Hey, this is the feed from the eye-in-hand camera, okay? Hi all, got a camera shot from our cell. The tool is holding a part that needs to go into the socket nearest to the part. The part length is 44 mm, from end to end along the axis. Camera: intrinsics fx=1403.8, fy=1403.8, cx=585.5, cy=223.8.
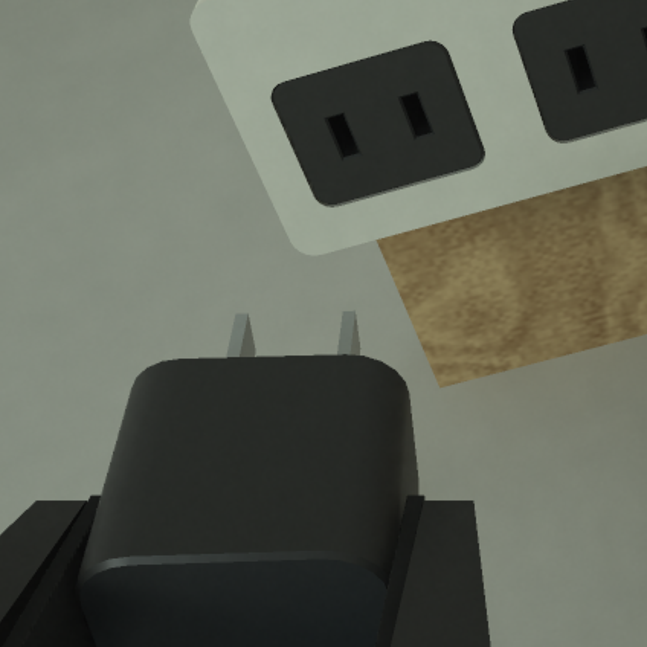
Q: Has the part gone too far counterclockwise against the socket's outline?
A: No

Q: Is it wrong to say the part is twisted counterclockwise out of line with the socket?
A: Yes

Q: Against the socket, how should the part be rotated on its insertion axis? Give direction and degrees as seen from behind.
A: Anticlockwise 15.9°

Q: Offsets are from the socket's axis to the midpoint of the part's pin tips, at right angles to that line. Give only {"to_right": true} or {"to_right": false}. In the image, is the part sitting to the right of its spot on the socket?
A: {"to_right": false}

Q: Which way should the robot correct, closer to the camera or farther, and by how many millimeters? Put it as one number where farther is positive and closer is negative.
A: +5 mm

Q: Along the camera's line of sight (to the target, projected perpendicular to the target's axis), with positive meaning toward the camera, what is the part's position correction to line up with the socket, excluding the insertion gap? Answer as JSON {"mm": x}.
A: {"mm": -5}

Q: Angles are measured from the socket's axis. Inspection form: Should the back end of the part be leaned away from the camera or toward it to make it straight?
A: The back end should be leaned 8.6° toward the camera.

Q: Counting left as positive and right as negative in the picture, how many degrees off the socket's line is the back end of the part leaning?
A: -2.1°

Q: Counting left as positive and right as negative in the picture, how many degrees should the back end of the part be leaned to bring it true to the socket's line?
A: 2.1°
